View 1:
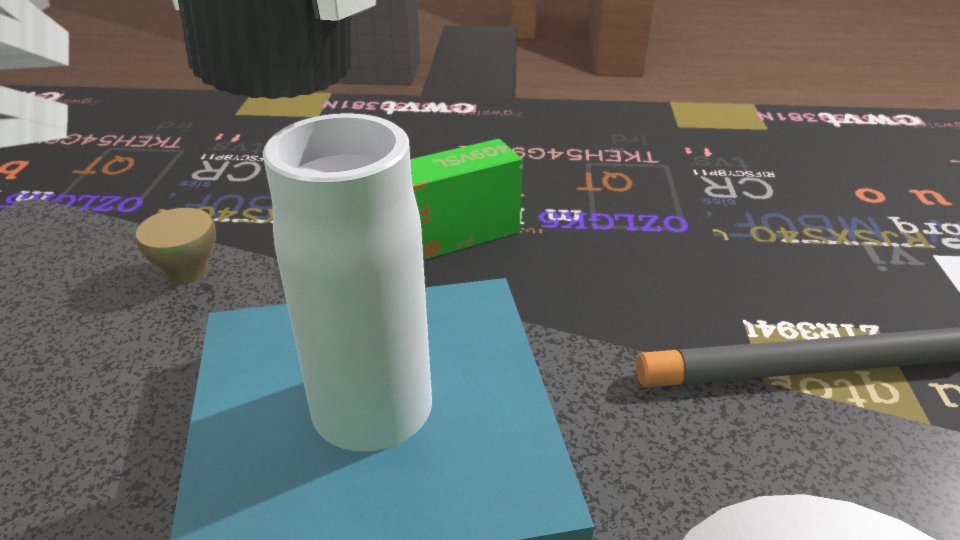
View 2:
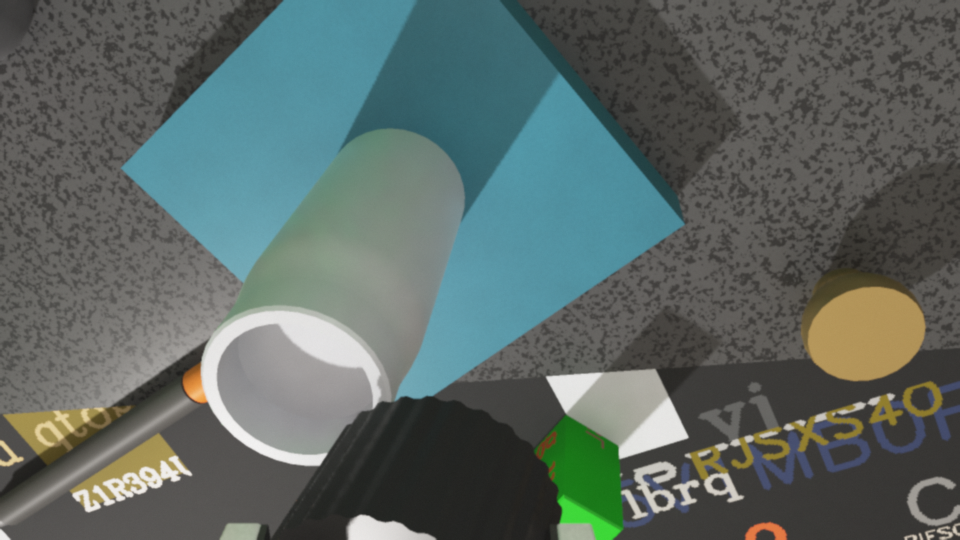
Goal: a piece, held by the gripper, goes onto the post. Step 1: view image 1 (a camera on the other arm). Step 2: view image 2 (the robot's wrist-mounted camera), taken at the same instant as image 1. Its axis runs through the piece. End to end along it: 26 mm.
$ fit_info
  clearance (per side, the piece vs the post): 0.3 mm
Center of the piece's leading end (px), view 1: (271, 59)
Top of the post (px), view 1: (336, 143)
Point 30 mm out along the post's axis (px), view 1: (318, 11)
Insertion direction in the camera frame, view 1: [0.00, 0.80, 0.60]
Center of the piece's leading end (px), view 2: (443, 496)
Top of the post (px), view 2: (294, 392)
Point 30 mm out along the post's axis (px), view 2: (228, 520)
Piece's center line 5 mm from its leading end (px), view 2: (433, 517)
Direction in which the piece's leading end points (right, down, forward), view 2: [0.26, -0.43, 0.86]
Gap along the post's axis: 11 mm
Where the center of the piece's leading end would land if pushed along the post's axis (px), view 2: (453, 449)
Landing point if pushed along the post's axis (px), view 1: (279, 102)

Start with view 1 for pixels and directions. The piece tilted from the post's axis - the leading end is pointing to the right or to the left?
Left

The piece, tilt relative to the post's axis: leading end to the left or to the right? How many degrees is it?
Left, 5°

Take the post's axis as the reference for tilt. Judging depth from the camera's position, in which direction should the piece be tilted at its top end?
Away from the camera's position

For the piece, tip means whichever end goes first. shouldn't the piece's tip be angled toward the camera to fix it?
yes

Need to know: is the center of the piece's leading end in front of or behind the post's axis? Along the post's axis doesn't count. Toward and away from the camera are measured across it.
Behind
